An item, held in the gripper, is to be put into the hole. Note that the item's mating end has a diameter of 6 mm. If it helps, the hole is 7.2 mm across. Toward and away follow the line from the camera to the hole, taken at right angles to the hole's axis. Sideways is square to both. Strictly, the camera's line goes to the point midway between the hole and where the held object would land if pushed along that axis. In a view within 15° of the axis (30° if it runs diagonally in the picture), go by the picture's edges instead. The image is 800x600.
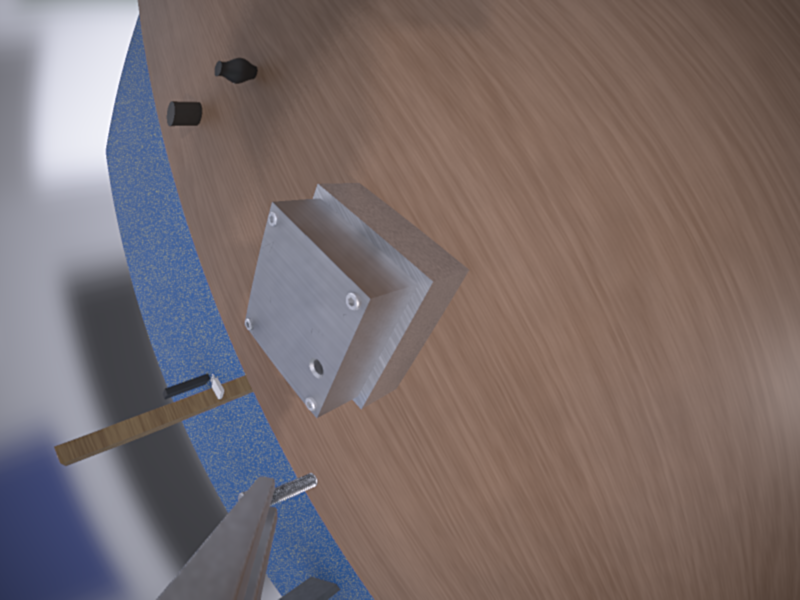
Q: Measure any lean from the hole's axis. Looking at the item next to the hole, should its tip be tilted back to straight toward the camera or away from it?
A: Its tip should be tilted back toward the camera.

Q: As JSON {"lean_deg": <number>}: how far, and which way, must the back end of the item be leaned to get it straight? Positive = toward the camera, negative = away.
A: {"lean_deg": -6}

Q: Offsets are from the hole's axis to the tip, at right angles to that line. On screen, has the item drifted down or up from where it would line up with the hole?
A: Down

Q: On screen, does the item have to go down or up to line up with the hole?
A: Up

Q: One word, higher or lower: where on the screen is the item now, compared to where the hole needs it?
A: lower

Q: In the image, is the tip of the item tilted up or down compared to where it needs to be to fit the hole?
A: down

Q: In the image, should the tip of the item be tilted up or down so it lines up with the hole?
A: up

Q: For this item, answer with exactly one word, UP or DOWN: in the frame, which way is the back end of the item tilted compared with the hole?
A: UP
